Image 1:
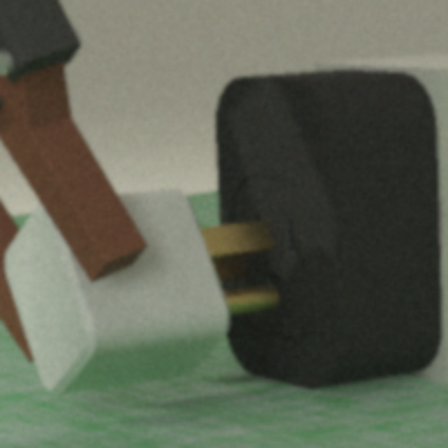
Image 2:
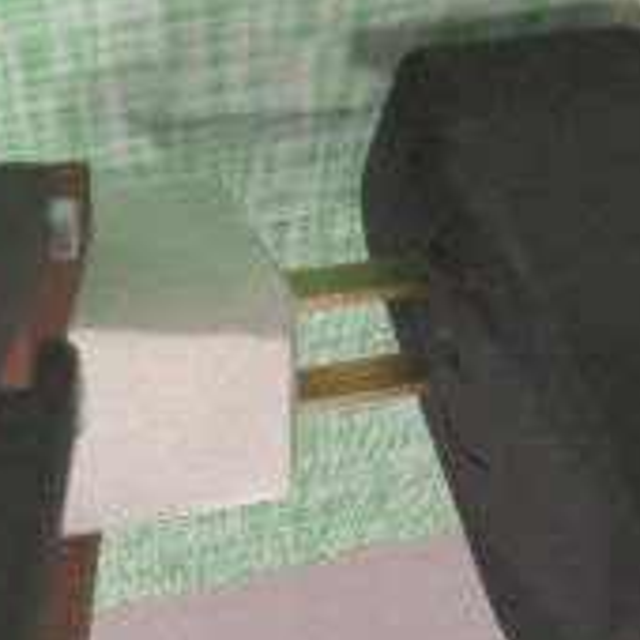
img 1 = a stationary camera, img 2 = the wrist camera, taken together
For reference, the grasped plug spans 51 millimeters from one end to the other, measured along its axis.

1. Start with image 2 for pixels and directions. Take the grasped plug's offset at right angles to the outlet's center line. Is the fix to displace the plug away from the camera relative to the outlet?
No
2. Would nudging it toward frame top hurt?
Yes
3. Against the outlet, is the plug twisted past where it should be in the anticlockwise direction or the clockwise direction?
anticlockwise
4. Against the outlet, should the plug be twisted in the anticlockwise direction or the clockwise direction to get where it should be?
clockwise
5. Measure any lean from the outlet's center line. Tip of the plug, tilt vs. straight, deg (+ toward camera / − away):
-2°
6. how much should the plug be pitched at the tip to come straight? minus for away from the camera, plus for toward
+2°
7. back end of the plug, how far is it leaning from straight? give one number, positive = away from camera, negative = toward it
-2°
